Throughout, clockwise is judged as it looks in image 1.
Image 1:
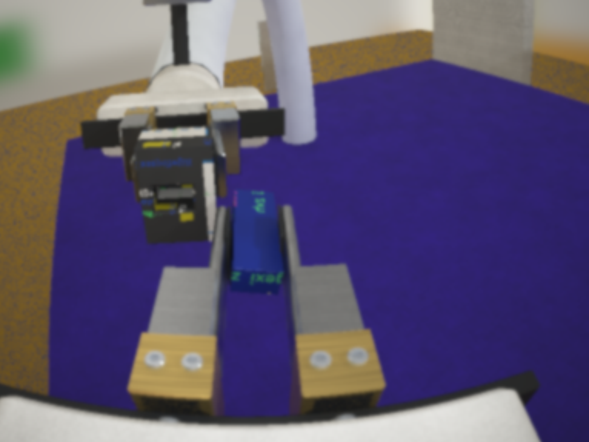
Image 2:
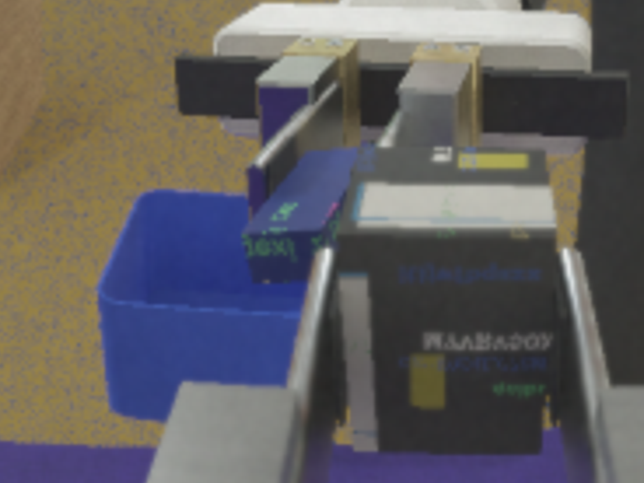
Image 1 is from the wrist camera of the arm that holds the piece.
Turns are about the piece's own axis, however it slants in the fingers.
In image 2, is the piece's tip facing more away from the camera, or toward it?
toward
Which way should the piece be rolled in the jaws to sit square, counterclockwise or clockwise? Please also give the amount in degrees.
counterclockwise, 8°
